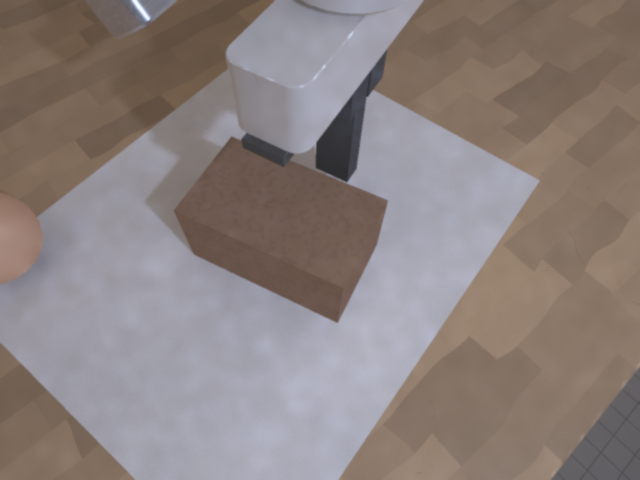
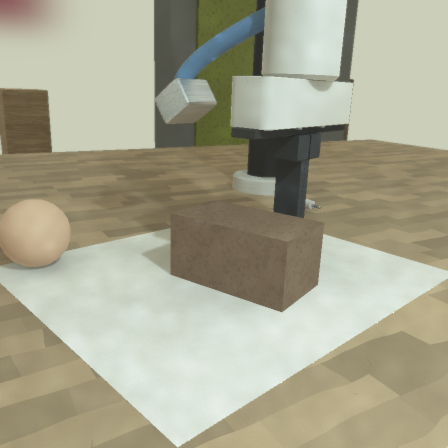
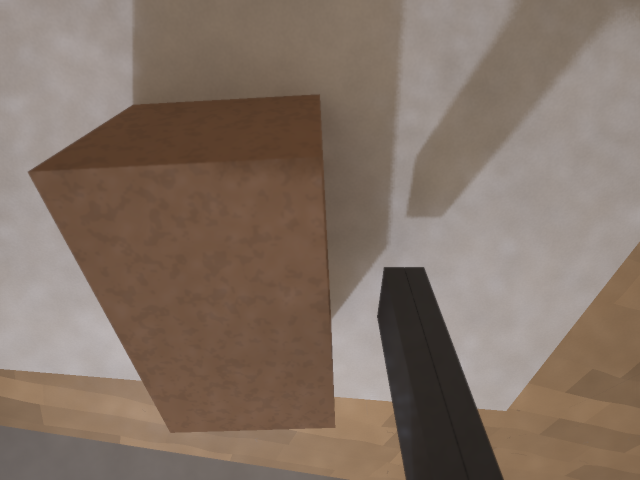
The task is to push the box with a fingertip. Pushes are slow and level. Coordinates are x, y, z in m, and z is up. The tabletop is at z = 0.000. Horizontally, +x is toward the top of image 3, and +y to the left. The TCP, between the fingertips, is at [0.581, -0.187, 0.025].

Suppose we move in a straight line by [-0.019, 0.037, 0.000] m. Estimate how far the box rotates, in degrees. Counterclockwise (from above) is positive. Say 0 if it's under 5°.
-21

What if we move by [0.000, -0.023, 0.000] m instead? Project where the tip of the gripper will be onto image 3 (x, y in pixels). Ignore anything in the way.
[472, 291]

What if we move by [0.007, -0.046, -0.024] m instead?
[518, 231]
